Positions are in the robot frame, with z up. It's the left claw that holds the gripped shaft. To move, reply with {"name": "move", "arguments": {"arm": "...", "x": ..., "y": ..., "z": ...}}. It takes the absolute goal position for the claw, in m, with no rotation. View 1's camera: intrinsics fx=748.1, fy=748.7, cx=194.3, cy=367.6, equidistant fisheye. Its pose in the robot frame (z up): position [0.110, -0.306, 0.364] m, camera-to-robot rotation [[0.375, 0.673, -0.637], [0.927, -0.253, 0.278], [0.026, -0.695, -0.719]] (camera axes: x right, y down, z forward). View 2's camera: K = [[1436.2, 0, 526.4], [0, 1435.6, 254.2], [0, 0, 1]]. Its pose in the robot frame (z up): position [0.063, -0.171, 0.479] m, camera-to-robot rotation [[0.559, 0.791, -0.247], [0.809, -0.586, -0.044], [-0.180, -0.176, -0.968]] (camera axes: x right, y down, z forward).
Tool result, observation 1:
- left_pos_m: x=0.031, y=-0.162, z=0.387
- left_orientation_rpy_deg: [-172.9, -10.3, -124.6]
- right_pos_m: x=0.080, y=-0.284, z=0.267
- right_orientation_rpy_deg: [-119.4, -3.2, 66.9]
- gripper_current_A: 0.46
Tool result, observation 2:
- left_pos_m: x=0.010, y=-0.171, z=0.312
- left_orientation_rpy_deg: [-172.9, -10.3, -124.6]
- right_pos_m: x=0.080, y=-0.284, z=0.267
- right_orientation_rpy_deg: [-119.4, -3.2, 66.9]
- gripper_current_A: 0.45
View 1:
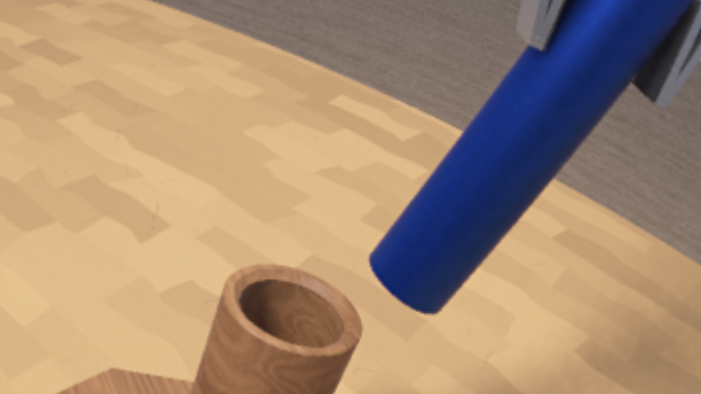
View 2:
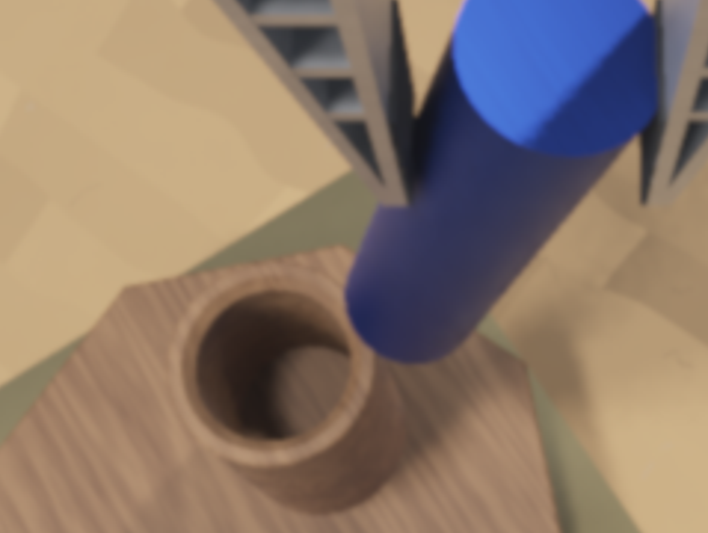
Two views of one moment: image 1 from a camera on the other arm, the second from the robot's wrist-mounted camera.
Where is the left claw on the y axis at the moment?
-0.171
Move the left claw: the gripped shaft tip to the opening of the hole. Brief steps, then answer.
Now at x=0.010, y=-0.171, z=0.312
Move by x=-0.007, y=-0.027, z=-0.006
x: 0.010 - 0.007 = 0.003
y: -0.171 - 0.027 = -0.198
z: 0.312 - 0.006 = 0.306
So: {"name": "move", "arguments": {"arm": "left", "x": 0.003, "y": -0.198, "z": 0.306}}
